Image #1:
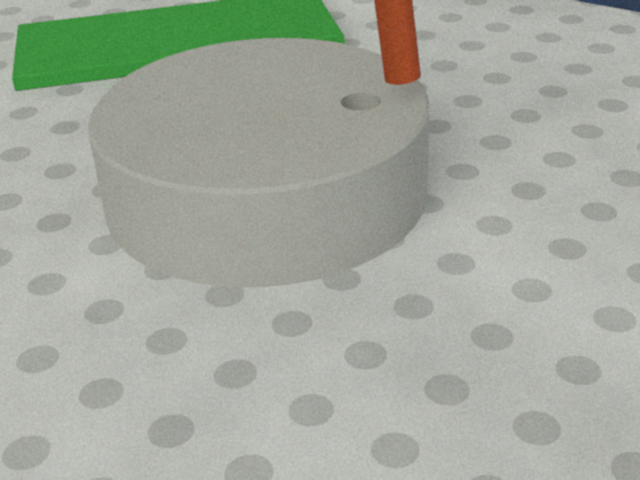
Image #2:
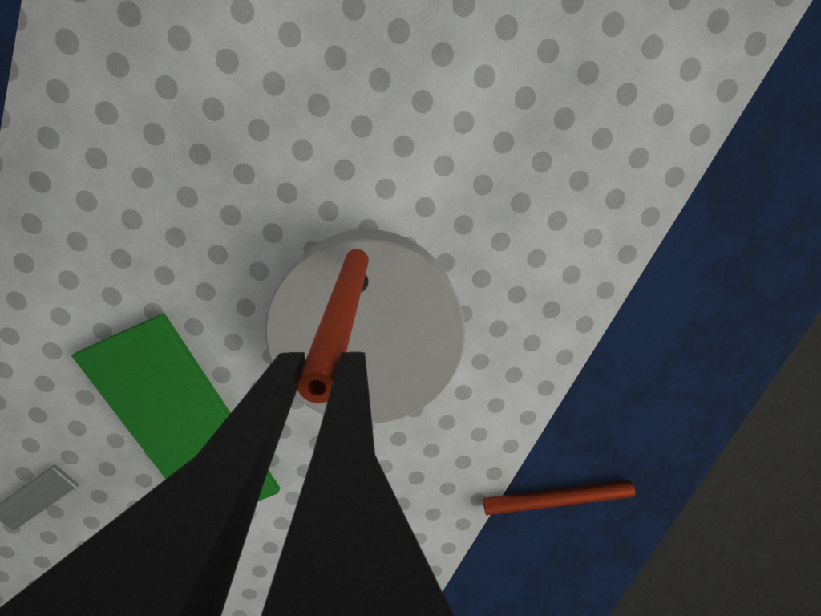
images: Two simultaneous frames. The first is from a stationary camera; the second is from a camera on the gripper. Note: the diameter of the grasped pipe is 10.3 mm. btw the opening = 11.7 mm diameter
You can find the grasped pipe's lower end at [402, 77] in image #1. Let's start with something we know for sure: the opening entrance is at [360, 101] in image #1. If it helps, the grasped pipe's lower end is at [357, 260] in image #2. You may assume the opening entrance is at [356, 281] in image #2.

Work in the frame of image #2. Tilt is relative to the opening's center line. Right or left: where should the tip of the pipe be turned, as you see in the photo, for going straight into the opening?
left

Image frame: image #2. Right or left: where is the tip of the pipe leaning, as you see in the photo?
right

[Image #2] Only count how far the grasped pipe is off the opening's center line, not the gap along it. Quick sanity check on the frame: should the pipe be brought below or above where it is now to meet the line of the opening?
Below

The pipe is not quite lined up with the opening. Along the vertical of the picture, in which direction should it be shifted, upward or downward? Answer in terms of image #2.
Downward

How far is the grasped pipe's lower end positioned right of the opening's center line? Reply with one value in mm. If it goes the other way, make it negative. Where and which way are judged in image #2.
1.6

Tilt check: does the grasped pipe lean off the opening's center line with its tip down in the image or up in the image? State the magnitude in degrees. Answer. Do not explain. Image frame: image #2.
7° up
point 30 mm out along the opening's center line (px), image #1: [358, 1]
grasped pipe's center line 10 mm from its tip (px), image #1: [398, 43]
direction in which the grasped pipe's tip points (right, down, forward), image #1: [0.16, 0.85, 0.50]
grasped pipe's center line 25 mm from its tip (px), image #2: [350, 281]
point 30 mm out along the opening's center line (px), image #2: [350, 301]
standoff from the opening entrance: 8.7 mm
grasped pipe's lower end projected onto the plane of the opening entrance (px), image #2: [358, 255]
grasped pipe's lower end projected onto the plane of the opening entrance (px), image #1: [402, 105]

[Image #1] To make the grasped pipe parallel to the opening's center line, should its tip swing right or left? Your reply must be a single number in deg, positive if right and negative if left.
-7
